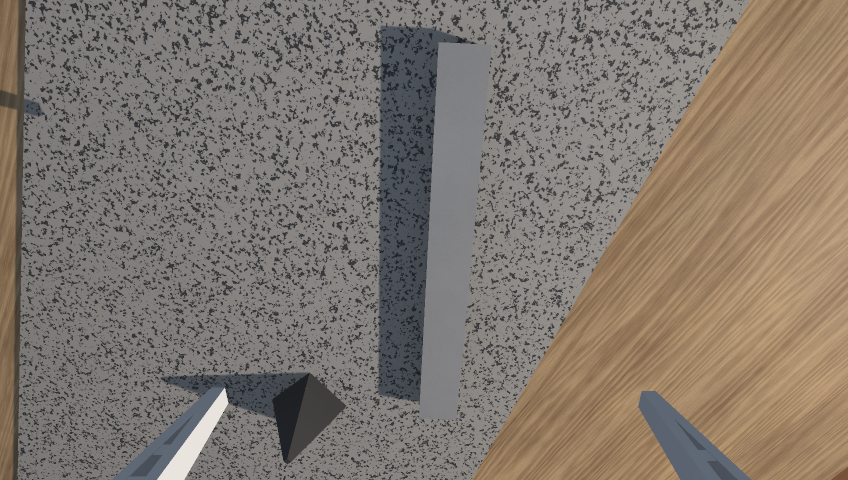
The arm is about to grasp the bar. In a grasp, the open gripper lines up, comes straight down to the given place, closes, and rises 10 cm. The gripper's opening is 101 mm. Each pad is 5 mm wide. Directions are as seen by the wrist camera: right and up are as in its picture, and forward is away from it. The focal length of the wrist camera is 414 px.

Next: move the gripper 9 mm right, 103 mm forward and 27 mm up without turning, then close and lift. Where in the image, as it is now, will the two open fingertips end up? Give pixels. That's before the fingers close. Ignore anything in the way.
(344, 262) and (549, 263)

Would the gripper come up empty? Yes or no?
No

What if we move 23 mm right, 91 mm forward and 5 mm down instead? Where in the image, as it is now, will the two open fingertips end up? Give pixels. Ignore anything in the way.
(368, 332) and (586, 333)

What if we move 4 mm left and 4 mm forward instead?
(219, 389) and (614, 392)

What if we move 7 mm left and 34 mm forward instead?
(254, 356) and (563, 358)

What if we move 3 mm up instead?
(226, 385) and (639, 388)

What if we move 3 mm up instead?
(227, 381) and (641, 384)

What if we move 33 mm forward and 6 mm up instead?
(274, 337) and (586, 339)

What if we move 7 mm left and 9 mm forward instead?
(217, 382) and (596, 385)
